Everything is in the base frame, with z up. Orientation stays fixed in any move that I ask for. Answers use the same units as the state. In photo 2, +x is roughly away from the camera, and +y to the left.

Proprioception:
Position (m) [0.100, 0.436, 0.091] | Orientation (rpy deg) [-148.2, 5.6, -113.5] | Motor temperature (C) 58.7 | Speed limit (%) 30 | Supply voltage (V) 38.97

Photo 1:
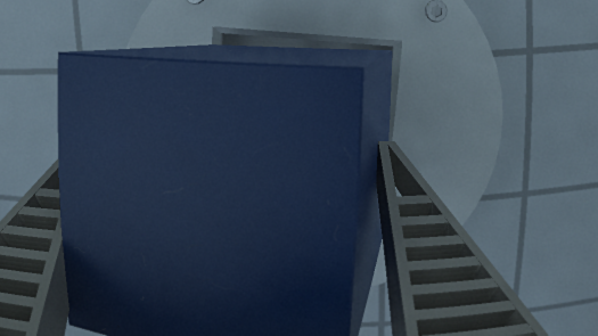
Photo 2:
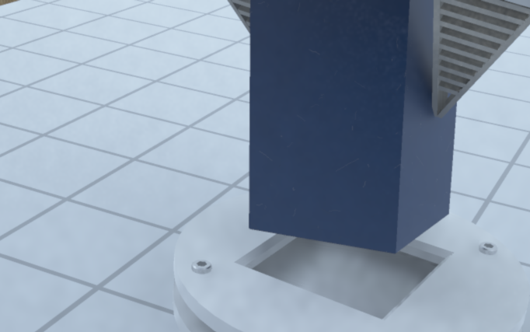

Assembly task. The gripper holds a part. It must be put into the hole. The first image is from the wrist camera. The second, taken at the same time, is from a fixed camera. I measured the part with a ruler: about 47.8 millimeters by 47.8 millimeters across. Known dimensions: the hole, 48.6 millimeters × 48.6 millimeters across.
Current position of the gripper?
[0.100, 0.436, 0.091]
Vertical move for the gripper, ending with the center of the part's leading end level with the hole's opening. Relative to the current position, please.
[0.000, 0.000, -0.013]
